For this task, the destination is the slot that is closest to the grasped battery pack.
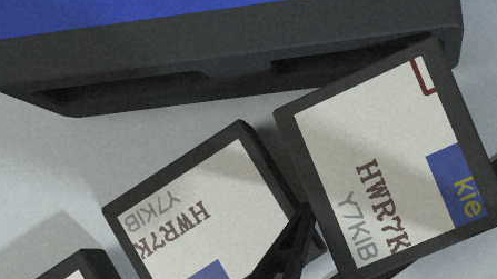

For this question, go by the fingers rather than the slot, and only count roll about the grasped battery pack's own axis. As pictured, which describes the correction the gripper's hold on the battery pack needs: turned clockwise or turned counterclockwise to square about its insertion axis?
It needs to be turned clockwise.
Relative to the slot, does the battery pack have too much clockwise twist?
No.
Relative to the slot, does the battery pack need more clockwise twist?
Yes.
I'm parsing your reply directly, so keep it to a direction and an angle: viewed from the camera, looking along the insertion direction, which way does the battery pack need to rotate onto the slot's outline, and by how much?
clockwise 5°
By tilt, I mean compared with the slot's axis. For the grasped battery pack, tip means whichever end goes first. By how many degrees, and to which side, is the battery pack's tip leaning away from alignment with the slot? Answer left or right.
17 degrees, left
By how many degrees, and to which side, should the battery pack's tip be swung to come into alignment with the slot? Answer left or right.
17 degrees, right
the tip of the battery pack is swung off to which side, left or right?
left
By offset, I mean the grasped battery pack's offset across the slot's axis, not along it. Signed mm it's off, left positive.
1 mm
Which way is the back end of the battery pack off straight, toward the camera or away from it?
Away from the camera, by 2°.
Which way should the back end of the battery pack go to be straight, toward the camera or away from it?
Toward the camera, by 2°.
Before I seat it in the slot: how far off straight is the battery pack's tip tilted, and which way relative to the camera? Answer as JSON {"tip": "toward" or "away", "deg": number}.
{"tip": "toward", "deg": 2}
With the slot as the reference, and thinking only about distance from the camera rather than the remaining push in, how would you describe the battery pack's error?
Closer to the camera than the target
